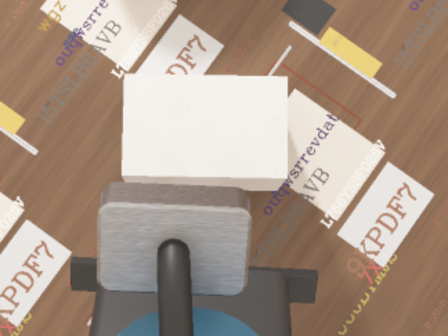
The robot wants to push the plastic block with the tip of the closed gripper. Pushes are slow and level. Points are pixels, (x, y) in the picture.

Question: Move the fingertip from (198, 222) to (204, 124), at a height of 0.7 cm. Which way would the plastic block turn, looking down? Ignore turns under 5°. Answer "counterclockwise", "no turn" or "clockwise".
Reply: no turn
